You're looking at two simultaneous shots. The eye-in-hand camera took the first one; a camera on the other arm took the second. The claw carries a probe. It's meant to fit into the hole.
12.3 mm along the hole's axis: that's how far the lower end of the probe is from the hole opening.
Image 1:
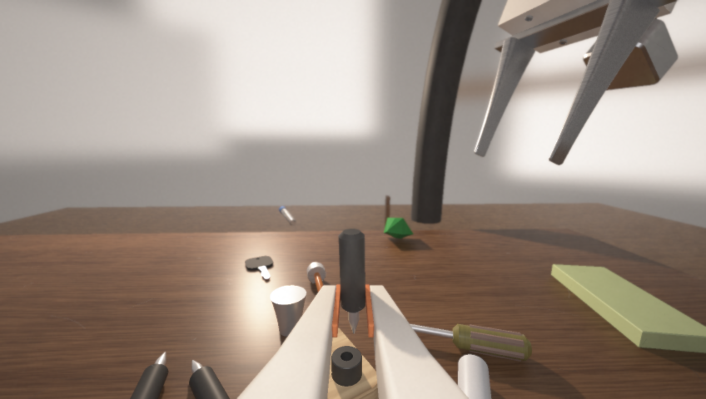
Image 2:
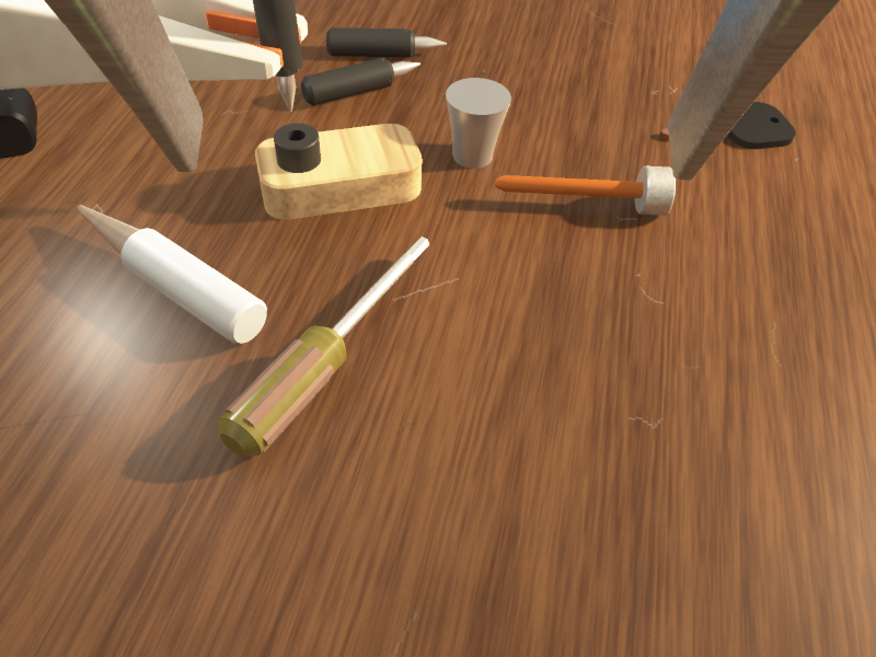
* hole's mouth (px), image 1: (346, 356)
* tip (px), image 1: (353, 333)
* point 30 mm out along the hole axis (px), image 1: (346, 302)
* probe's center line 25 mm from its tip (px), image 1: (352, 288)
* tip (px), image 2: (290, 110)
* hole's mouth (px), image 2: (296, 135)
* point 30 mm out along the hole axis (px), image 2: (286, 55)
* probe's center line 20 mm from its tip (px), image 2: (281, 53)
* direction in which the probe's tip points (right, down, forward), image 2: [-0.01, 0.67, 0.74]
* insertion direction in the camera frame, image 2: [-0.04, 0.64, 0.76]
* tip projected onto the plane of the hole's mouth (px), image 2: (294, 142)
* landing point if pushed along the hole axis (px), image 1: (353, 354)
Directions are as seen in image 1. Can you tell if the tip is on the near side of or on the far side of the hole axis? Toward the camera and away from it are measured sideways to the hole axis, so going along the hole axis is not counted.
far side
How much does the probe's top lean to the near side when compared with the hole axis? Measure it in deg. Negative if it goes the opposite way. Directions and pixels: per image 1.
3
